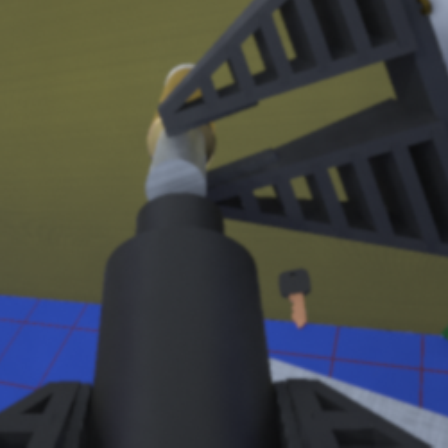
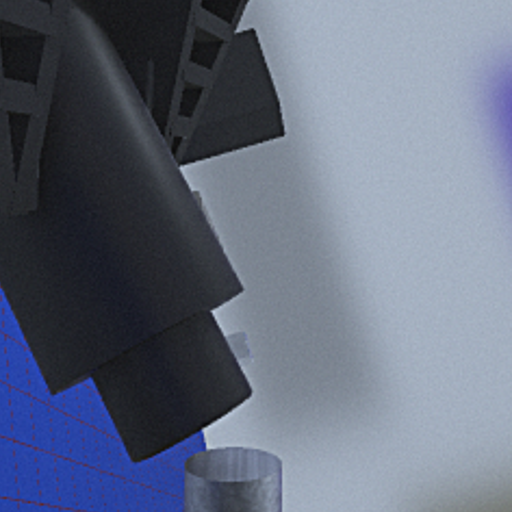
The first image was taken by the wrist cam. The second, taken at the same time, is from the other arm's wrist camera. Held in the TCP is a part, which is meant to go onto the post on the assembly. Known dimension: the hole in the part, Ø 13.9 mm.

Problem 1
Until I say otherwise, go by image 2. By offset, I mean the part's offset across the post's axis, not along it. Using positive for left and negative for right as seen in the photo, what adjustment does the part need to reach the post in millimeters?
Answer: -5.1 mm
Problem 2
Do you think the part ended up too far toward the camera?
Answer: No
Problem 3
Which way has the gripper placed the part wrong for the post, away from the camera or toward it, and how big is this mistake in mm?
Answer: Away from the camera, 1.0 mm.
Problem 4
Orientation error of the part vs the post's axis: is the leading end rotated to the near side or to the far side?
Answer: Near side
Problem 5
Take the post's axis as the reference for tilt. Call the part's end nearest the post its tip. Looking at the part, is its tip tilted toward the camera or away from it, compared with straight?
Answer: toward
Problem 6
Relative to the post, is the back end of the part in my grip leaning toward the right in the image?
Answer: No
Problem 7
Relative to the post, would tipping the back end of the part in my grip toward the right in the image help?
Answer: Yes
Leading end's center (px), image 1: (180, 220)
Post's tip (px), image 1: (175, 188)
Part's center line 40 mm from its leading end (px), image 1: (183, 440)
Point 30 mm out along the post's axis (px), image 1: (167, 252)
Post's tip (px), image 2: (233, 463)
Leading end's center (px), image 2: (194, 426)
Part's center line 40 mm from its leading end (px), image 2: (64, 167)
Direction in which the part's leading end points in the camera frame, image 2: [0.48, 0.86, -0.19]
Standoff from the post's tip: 4.5 mm
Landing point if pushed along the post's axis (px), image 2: (194, 461)
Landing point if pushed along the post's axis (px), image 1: (180, 212)
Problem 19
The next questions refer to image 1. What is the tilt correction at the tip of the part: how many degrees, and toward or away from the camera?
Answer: 29° away from the camera
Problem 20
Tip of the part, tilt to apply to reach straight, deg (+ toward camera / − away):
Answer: -29°
